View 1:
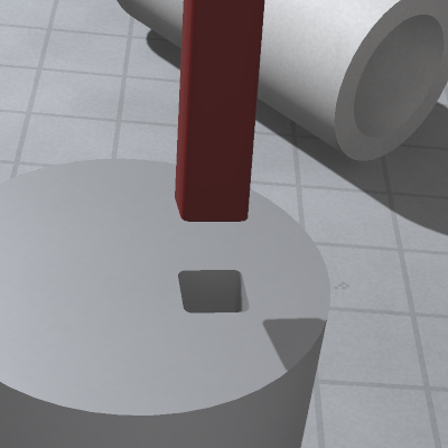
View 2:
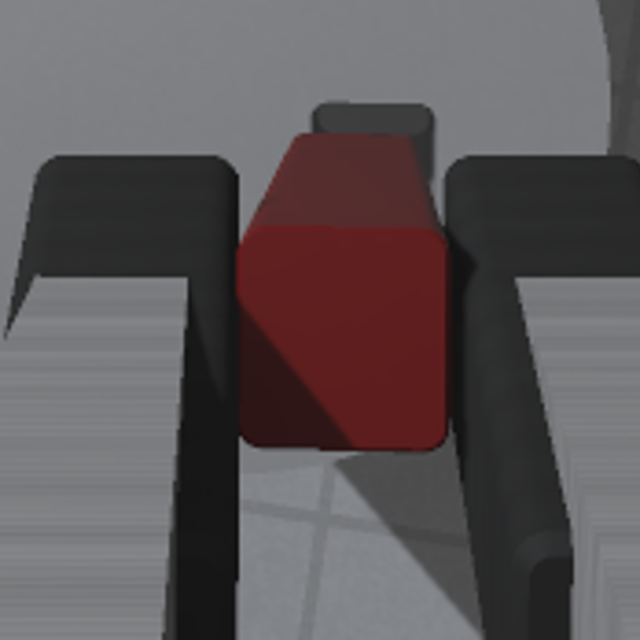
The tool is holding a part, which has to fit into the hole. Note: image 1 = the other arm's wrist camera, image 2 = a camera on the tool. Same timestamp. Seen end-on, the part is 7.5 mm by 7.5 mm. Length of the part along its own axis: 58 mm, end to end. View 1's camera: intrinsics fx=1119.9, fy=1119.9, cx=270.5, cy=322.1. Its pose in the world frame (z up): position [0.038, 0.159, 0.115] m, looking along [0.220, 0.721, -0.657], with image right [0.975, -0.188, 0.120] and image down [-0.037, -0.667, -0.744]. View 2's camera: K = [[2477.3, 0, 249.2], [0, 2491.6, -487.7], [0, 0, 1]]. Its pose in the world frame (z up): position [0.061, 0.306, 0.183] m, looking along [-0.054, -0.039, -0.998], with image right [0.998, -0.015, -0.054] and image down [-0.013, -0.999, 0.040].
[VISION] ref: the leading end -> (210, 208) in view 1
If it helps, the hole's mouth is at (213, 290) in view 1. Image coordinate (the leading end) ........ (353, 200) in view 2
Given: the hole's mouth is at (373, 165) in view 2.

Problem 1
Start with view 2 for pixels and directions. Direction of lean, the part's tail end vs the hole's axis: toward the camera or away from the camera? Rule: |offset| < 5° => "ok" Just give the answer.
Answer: Toward
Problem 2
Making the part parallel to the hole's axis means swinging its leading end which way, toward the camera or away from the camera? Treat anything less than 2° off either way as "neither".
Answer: Toward
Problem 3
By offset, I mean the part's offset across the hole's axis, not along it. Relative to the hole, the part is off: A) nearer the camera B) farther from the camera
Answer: A
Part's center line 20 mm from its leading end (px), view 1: (221, 32)
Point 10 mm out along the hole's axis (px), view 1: (220, 223)
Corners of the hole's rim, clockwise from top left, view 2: (310, 101), (436, 104), (435, 228), (310, 225)
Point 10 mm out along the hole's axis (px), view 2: (372, 216)
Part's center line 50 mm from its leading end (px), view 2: (345, 308)
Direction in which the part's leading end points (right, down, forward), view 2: [0.05, 0.19, 0.98]
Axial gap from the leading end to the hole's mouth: 11.1 mm
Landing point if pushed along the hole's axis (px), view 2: (355, 144)
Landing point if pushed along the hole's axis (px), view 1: (202, 284)
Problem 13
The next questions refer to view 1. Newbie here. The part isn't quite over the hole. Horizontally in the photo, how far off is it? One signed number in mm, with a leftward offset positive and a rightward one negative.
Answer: +1.3 mm
